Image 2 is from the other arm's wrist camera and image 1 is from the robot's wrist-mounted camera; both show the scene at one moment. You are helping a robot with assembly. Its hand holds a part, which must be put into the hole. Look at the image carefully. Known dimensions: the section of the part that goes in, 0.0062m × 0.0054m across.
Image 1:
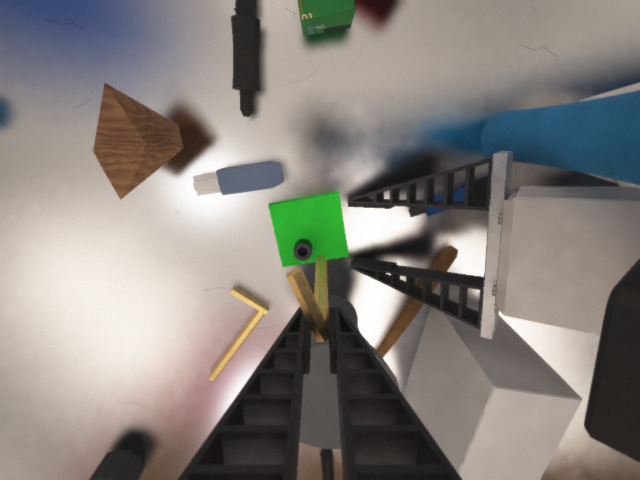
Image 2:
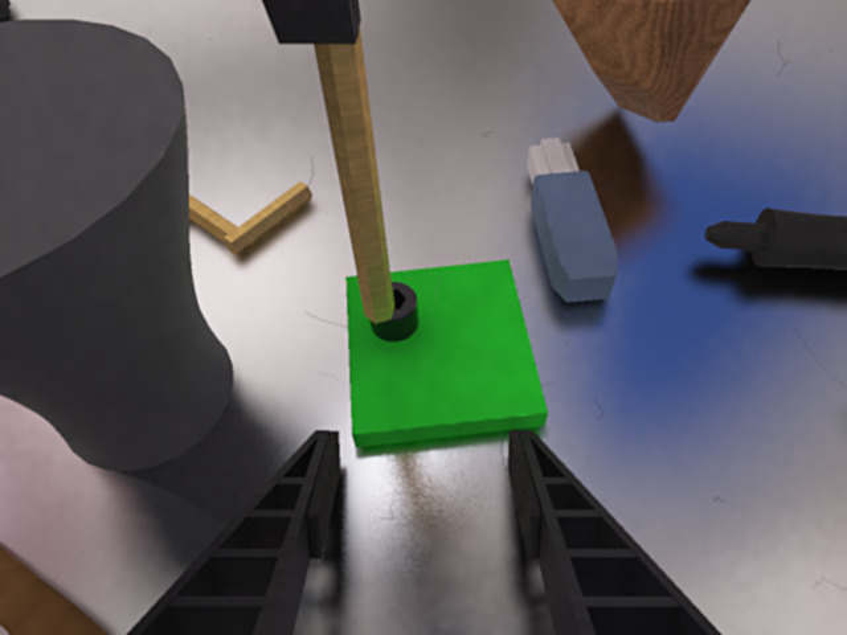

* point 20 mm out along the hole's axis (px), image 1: (300, 264)
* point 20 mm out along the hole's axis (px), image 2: (383, 237)
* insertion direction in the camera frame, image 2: [0.04, 0.61, 0.79]
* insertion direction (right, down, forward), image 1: [0.00, -0.31, 0.95]

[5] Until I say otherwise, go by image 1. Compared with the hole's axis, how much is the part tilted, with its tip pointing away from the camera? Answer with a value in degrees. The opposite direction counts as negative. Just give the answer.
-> -0.1
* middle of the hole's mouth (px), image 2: (391, 299)

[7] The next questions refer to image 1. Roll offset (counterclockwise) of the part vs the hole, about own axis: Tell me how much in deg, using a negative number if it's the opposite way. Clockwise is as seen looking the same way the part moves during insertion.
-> +12.0

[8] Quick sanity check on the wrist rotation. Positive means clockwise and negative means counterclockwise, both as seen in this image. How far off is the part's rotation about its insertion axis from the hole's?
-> -12.0°
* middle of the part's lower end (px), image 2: (379, 312)
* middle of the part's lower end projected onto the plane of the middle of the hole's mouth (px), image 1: (321, 252)

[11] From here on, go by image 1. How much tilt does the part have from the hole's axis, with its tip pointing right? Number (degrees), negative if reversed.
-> +0.4
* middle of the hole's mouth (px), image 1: (302, 251)
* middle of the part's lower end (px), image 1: (321, 258)

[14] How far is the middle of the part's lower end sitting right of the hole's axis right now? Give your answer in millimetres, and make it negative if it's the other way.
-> +11.2
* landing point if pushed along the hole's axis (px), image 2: (384, 341)
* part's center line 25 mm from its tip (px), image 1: (321, 277)
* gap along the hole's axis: 10.4 mm

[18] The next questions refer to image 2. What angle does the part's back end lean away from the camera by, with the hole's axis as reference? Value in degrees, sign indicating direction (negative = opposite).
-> +0.4
